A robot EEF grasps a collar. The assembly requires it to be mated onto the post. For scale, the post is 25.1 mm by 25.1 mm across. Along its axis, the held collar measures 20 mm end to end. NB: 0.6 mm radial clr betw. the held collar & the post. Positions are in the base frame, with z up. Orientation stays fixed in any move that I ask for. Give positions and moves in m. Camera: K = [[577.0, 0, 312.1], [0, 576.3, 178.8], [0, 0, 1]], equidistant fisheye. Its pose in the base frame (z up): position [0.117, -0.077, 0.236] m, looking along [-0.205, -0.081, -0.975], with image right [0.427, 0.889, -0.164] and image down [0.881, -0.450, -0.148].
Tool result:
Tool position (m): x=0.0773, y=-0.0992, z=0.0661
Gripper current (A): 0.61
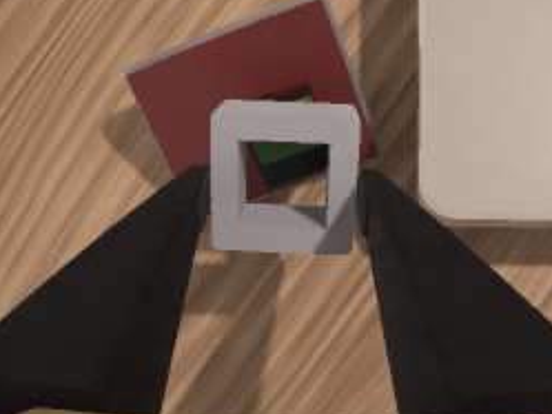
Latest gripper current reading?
0.61 A
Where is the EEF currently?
x=0.0773, y=-0.0992, z=0.0661
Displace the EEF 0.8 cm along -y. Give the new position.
x=0.0773, y=-0.1072, z=0.0661
